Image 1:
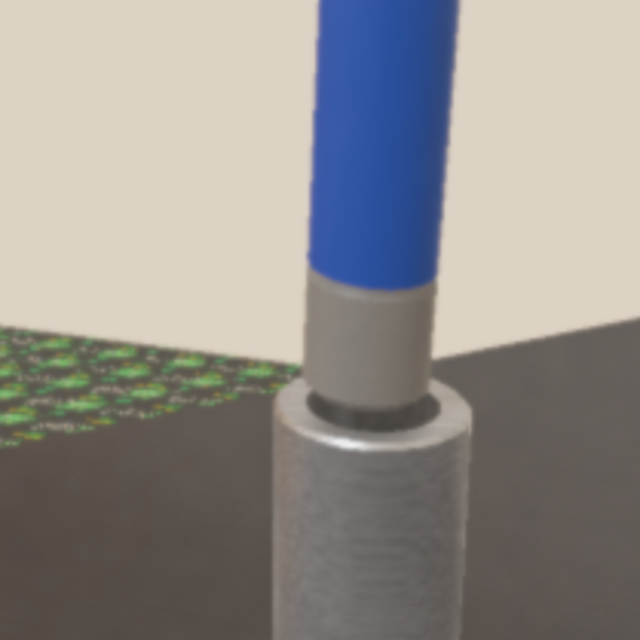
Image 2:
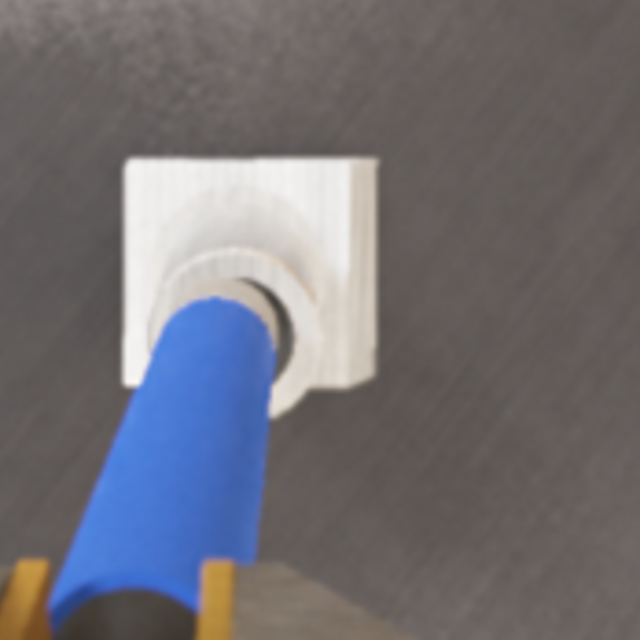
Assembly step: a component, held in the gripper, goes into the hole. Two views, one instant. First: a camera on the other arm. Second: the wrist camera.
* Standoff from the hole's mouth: 2 mm
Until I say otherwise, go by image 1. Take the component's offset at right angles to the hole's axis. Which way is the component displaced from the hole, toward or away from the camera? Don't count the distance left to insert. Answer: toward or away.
toward
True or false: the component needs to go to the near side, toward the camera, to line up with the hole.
False
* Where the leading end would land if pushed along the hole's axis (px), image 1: (365, 410)
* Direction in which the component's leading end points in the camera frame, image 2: [0.05, -0.03, 1.00]
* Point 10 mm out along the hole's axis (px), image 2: (233, 356)
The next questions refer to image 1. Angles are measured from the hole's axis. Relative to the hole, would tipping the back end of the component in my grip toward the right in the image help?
No
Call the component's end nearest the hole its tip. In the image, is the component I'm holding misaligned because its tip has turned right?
No
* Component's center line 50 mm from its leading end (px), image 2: (187, 468)
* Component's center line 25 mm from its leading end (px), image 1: (383, 108)
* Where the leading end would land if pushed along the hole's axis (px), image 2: (221, 328)
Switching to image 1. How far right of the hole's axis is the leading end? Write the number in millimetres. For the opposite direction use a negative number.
-1
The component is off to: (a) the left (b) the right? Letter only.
a
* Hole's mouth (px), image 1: (374, 404)
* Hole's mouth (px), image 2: (234, 338)
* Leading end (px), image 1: (365, 388)
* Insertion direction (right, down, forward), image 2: [0.01, 0.01, 1.00]
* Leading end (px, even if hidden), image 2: (221, 331)
